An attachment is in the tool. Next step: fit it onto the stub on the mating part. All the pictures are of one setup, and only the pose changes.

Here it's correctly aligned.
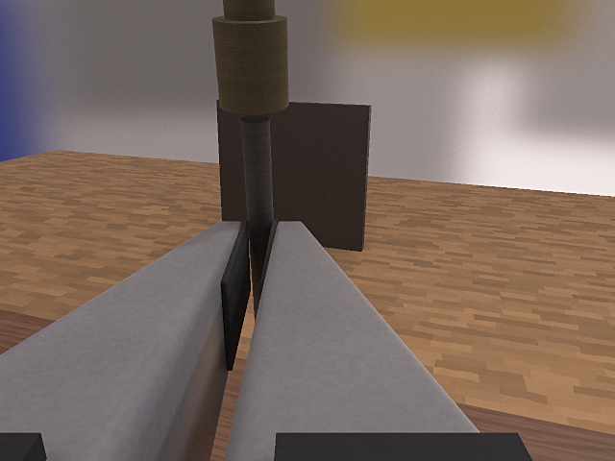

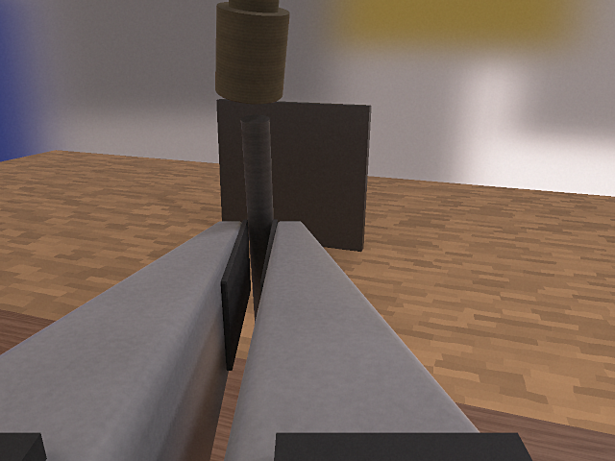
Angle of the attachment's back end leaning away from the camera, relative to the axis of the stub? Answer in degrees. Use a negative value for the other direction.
-3

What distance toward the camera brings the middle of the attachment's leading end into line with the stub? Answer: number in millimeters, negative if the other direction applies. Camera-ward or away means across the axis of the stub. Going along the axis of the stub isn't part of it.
4
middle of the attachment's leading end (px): x=249, y=93
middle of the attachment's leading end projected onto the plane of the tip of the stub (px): x=250, y=113
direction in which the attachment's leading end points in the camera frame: [-0.11, 0.84, 0.53]

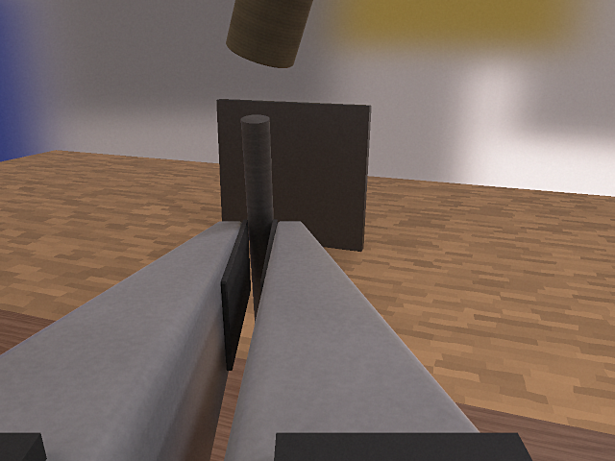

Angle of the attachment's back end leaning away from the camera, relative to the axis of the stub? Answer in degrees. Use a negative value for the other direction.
-5

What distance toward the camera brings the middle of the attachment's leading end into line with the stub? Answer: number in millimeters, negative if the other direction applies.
3
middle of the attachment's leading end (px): x=259, y=54
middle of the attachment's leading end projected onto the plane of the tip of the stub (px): x=262, y=114
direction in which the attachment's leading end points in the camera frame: [-0.31, 0.80, 0.52]

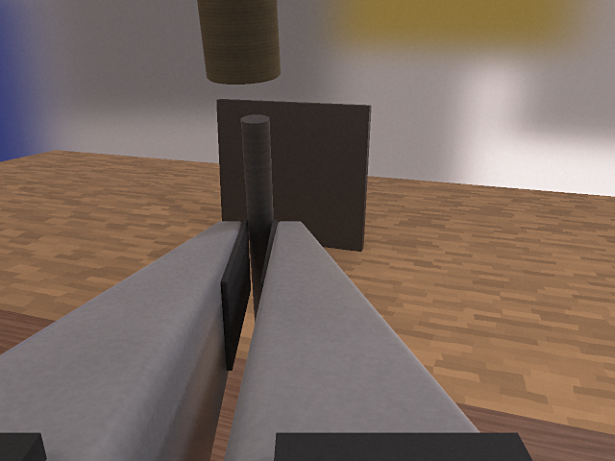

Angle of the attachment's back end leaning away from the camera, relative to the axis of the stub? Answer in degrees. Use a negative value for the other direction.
1

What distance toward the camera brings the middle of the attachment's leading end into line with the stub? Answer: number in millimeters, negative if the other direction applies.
-3
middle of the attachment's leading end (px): x=244, y=76
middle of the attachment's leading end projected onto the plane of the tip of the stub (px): x=247, y=124
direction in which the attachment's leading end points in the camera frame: [0.03, 0.87, 0.49]

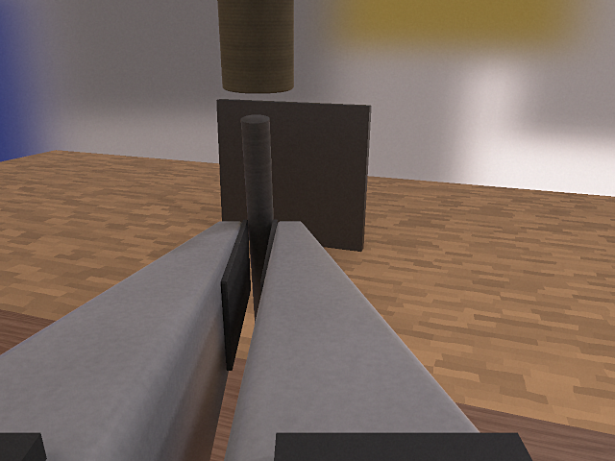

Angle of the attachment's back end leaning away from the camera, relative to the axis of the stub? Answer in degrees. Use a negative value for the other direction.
6

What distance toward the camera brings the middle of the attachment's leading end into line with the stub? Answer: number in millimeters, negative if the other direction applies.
-1
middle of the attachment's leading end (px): x=258, y=88
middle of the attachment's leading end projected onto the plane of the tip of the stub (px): x=259, y=120
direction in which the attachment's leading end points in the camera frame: [-0.01, 0.91, 0.41]
